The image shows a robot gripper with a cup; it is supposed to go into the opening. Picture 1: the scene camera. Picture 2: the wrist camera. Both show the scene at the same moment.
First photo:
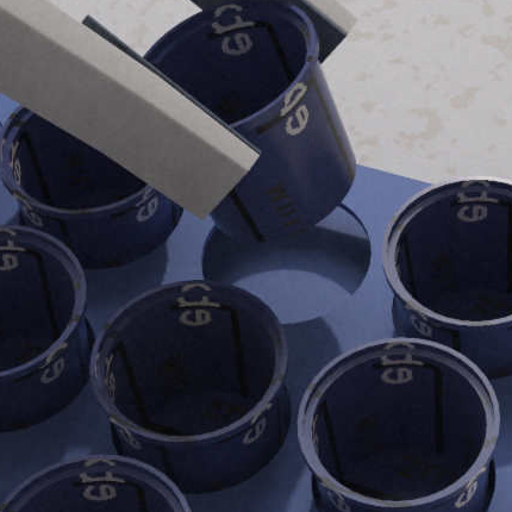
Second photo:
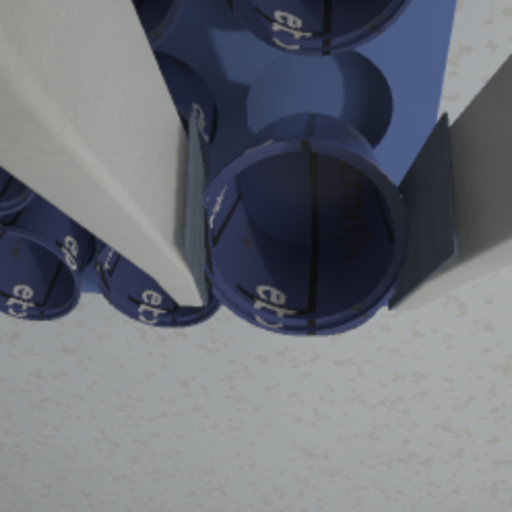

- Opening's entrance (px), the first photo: [286, 255]
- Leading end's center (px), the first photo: [282, 184]
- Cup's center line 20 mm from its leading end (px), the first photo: [246, 113]
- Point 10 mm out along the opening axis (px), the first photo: [282, 225]
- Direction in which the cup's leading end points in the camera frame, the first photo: [0.29, 0.68, 0.67]
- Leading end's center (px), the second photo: [306, 182]
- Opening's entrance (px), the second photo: [318, 112]
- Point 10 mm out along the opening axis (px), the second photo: [316, 134]
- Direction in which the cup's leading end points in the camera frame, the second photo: [0.18, -0.44, 0.88]
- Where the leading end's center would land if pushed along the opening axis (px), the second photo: [311, 121]
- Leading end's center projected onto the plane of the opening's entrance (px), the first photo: [293, 264]

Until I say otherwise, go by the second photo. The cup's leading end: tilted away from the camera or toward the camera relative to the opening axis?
Away

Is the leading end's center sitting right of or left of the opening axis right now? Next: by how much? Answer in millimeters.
2 mm left

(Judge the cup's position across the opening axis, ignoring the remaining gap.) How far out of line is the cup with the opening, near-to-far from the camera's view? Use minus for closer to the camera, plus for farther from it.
+2 mm

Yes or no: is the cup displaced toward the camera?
No
